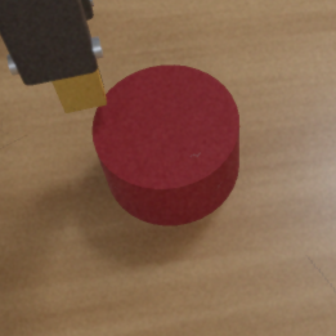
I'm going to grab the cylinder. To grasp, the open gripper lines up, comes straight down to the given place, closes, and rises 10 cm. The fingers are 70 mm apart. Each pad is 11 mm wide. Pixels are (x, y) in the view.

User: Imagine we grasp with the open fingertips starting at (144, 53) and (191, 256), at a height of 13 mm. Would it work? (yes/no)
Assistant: yes
